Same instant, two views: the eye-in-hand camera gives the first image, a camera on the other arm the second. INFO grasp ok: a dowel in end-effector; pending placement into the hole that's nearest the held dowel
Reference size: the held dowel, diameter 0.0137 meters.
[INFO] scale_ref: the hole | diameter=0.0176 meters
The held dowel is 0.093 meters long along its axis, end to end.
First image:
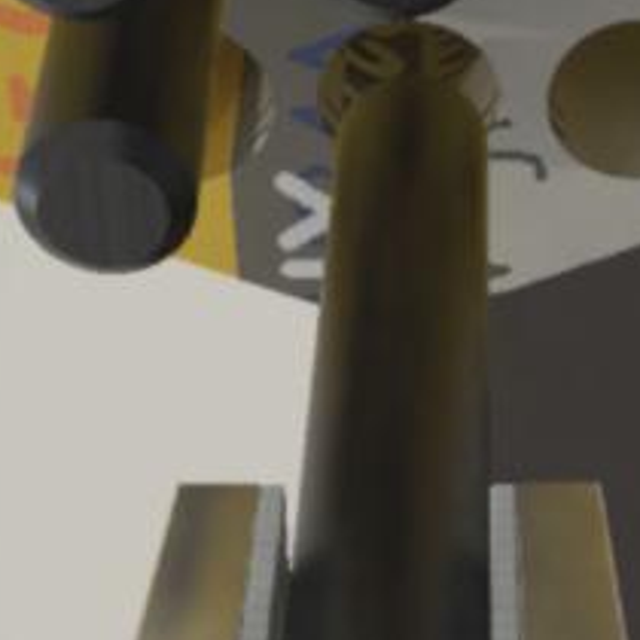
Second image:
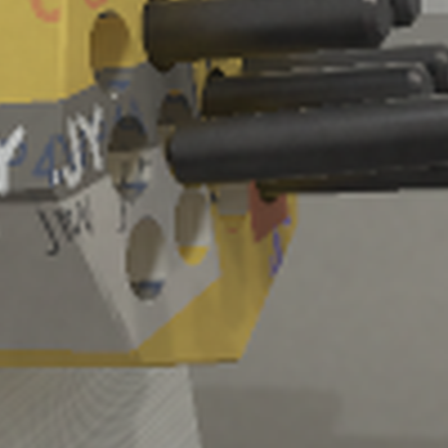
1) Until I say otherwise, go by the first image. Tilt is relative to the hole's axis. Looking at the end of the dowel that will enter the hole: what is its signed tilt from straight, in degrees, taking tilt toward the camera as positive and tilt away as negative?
-7°
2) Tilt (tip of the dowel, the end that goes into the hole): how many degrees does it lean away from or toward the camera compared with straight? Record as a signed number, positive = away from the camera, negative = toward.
7°
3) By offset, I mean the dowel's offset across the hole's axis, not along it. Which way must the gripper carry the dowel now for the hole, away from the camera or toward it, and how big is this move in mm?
Away from the camera, 2.1 mm.
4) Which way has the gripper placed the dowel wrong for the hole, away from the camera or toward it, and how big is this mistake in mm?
Toward the camera, 2.1 mm.
